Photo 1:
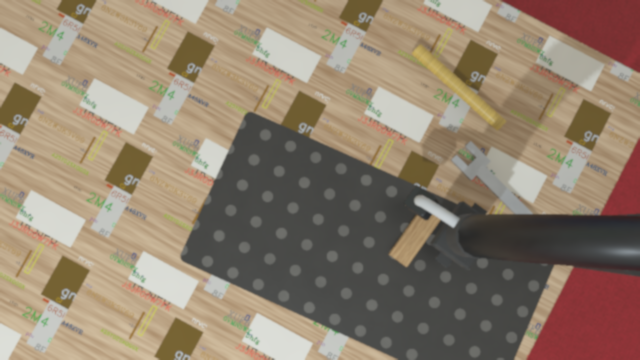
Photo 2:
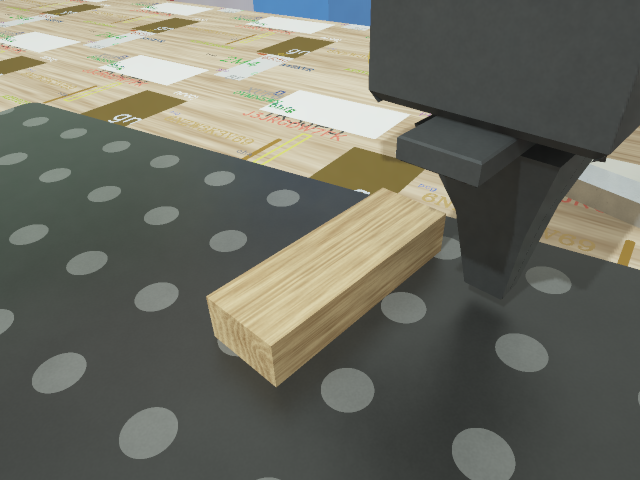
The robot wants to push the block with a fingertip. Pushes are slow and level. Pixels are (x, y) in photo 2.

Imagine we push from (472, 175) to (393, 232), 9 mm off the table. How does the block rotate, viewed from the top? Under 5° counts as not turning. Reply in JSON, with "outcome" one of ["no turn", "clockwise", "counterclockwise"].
{"outcome": "no turn"}
